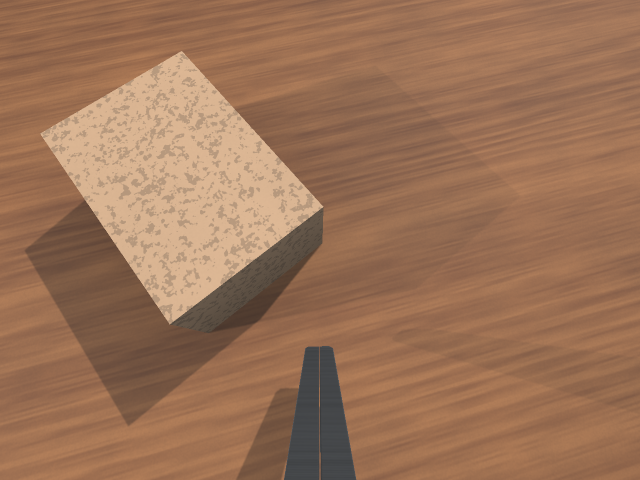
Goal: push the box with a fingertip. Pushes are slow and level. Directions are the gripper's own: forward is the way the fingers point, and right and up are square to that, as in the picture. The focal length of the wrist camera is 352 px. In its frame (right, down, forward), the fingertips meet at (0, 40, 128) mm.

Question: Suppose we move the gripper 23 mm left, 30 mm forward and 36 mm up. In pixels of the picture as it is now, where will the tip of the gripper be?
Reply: (261, 229)

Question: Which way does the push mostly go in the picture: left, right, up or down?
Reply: up

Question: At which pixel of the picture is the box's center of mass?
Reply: (195, 193)

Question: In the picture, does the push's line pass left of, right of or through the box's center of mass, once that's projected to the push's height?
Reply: Right of it

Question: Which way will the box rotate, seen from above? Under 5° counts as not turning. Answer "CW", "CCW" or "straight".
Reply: CCW
